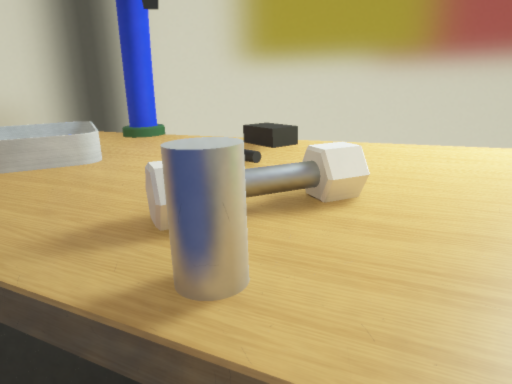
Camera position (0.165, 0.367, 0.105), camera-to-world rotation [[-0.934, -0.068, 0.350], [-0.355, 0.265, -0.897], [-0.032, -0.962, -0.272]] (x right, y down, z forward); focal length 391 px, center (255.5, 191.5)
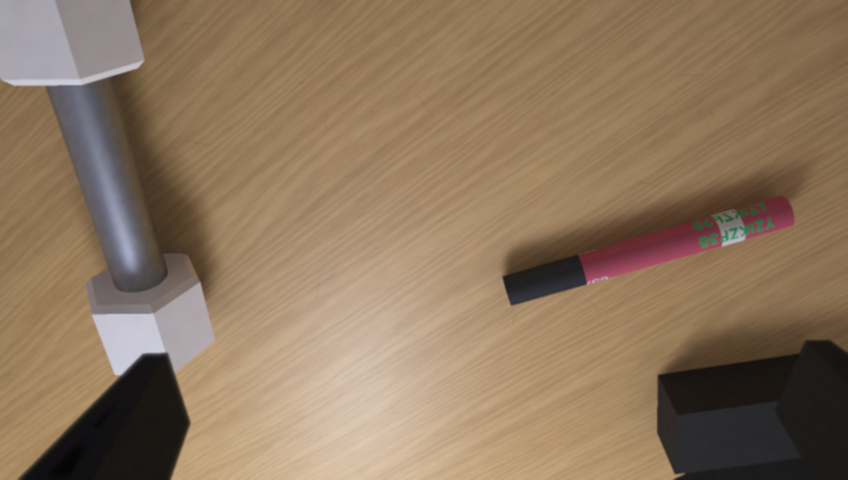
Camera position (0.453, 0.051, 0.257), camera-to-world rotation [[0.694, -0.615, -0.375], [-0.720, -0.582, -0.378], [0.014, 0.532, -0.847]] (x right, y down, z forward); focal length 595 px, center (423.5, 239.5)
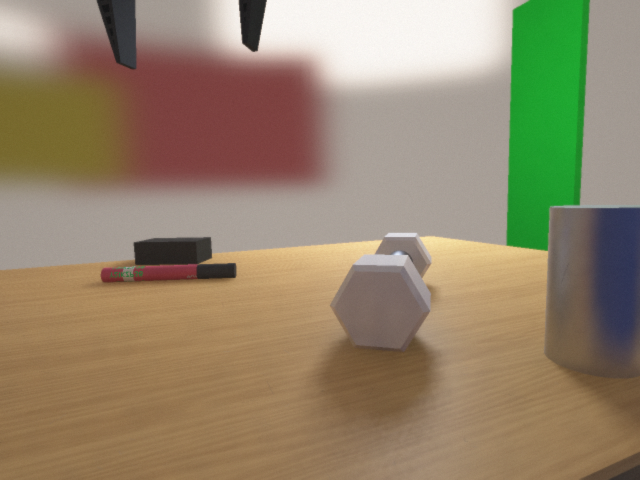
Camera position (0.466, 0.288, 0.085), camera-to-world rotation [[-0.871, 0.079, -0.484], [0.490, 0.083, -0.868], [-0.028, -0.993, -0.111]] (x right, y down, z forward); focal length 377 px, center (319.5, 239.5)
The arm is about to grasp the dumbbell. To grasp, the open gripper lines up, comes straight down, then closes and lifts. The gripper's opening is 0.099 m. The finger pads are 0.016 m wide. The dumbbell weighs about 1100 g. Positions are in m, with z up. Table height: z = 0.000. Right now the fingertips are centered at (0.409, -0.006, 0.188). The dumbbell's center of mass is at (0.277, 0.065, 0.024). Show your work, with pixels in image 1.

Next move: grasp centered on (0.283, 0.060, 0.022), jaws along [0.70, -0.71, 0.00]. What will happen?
Open fingertips: (237, 170) and (284, 195)
Their height above the table: 0.022 m
Way in: clear.
The fingers overlap it by 0.014 m from their tips.
Width at the pads: 0.023 m
Once gripped, the pads press on it head-on.
Weight: about 1100 g
Center of mass: (262, 180), 0.000 m horizontally from the middle of where it's gripped
The pads can hold that.
Answer: It's held firmly, and lifts cleanly.
